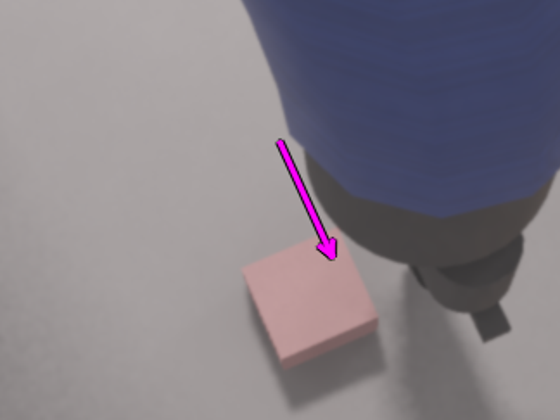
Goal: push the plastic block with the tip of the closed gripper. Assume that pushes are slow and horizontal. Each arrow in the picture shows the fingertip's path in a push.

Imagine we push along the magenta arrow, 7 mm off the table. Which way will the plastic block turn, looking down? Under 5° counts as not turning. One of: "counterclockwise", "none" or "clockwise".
clockwise
